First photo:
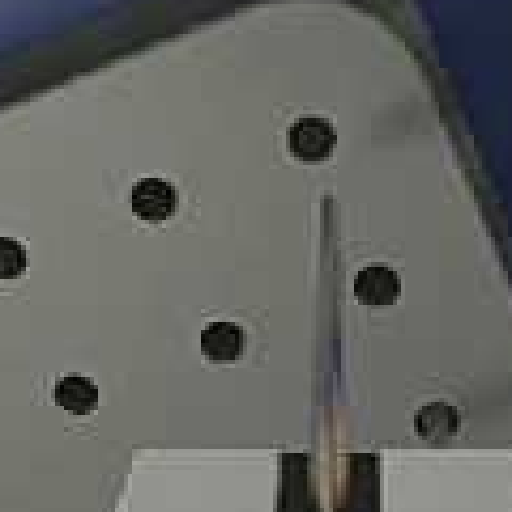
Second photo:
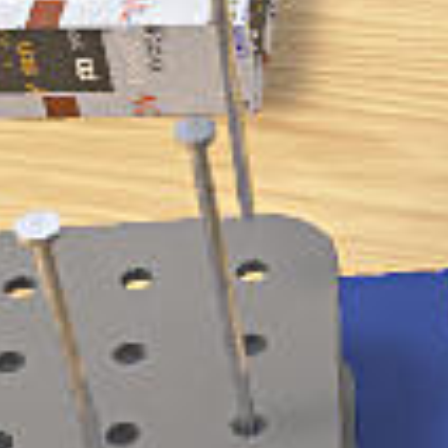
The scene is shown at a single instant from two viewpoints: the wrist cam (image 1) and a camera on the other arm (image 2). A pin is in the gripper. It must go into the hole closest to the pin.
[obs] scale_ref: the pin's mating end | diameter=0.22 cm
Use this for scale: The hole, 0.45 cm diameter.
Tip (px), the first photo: (328, 196)
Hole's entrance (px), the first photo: (311, 139)
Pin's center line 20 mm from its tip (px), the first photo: (328, 291)
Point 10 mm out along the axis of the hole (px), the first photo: (307, 177)
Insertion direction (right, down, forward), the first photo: [0.03, -0.42, 0.91]
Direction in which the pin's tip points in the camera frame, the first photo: [0.00, -0.42, 0.91]
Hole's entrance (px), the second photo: (252, 270)
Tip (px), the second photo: (249, 226)
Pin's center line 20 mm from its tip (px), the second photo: (232, 103)
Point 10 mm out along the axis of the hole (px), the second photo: (242, 212)
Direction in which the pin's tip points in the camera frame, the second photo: [-0.01, 0.69, 0.72]
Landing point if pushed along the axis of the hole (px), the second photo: (258, 280)
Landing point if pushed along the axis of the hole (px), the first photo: (331, 159)
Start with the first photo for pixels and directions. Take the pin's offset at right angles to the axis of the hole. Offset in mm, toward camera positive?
-1.7 mm
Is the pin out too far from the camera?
Yes
